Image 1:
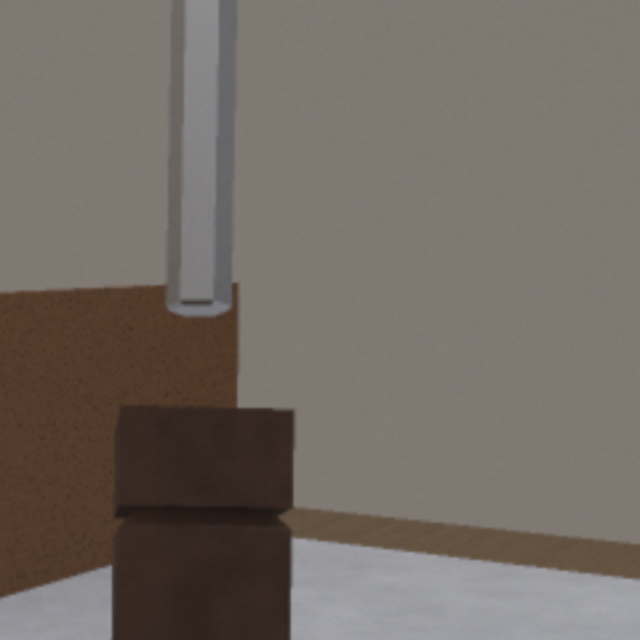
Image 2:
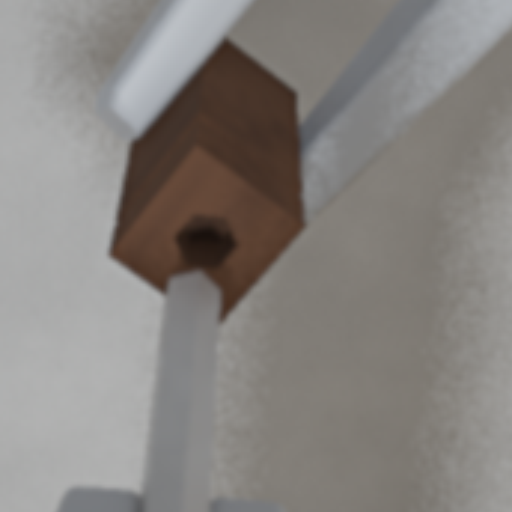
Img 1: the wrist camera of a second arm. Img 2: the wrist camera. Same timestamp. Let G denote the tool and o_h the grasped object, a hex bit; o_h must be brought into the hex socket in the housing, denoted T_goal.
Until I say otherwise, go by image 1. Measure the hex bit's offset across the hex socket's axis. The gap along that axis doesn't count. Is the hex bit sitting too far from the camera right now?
Yes

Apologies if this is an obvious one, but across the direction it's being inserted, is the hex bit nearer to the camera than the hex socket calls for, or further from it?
further

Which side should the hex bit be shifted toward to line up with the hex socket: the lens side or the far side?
the lens side
